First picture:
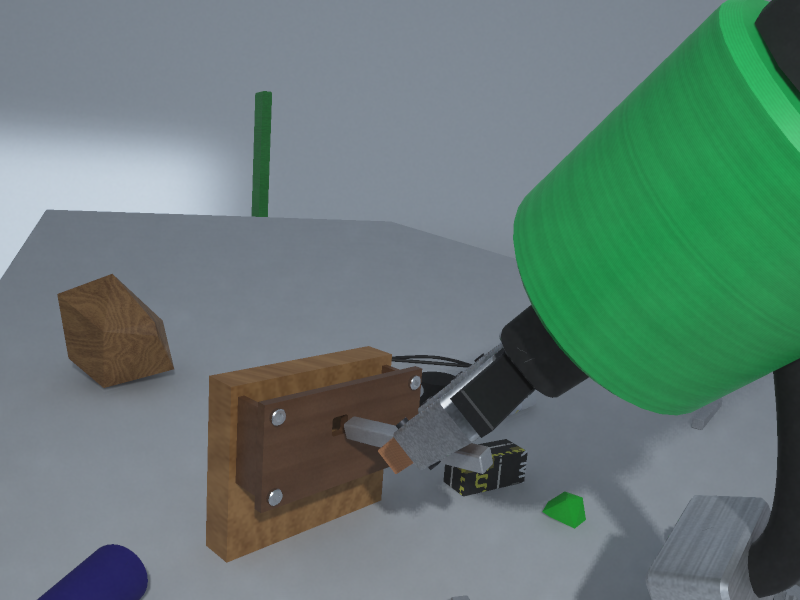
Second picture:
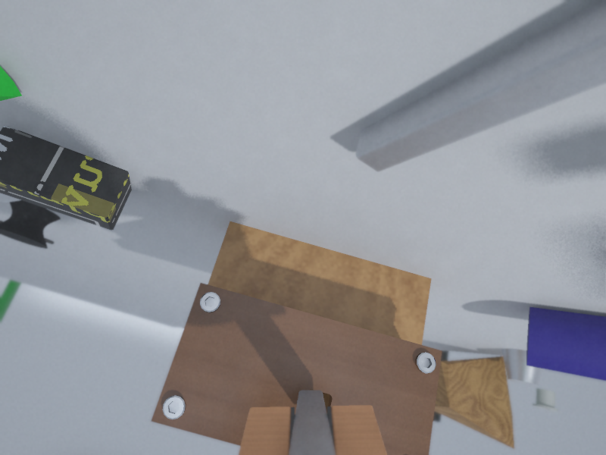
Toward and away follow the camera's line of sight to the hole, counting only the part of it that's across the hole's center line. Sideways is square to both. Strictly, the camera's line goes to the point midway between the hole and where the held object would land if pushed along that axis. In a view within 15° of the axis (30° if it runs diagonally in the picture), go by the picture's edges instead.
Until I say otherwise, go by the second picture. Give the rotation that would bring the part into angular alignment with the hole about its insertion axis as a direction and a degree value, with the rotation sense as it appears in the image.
clockwise 16.2 deg
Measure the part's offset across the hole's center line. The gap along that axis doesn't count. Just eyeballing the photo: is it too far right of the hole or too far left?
It's too far left.
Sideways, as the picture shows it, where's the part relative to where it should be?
Too far left
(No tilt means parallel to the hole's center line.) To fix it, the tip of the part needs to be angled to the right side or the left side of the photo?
It needs to be angled to the left side.
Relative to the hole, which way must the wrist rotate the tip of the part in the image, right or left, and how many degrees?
Left, 7.3 degrees
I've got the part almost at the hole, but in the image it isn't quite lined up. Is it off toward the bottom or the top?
top
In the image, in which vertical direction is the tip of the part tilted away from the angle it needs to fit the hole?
Up
